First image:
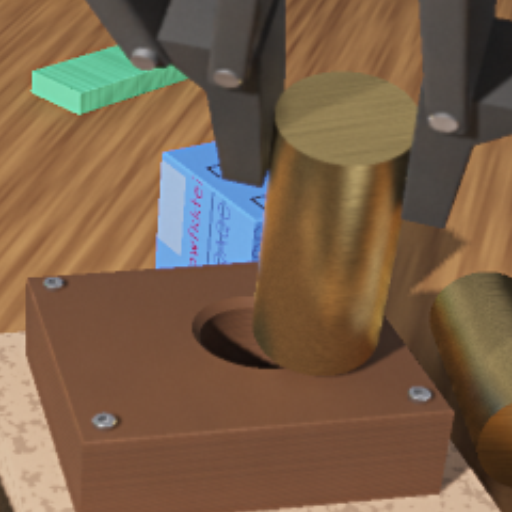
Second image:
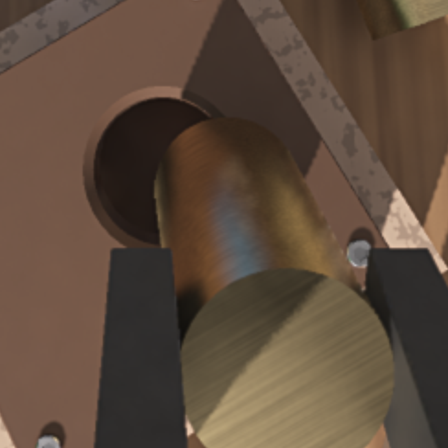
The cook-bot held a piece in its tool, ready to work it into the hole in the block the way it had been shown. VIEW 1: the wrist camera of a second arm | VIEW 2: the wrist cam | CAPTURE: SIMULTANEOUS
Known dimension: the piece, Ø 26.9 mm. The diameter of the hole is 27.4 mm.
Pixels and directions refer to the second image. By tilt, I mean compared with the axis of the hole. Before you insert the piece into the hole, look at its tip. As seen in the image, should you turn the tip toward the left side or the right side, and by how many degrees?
The right side, 3 degrees
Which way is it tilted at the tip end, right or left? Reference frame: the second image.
left
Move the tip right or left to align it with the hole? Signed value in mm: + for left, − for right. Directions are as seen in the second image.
11.8
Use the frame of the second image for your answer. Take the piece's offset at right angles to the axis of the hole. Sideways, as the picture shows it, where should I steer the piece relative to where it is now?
Further left
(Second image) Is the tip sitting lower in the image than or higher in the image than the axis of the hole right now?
lower
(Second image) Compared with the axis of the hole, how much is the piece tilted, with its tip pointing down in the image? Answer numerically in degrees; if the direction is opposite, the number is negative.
-17
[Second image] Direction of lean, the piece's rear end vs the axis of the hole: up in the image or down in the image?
down
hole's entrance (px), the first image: [262, 331]
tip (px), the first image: [315, 327]
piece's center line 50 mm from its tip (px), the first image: [341, 154]
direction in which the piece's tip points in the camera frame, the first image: [0.06, 0.67, 0.74]
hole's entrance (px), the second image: [163, 170]
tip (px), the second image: [227, 189]
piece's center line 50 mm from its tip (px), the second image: [273, 334]
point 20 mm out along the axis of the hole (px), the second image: [162, 177]
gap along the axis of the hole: 5.2 mm
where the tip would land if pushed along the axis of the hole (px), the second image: [226, 187]
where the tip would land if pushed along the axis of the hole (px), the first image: [312, 348]
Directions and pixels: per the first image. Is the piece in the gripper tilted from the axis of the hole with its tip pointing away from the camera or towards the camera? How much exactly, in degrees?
away, 17°
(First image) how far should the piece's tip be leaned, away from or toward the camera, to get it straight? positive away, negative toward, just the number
-17°
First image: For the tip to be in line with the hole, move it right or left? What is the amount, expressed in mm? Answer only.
left, 11.2 mm
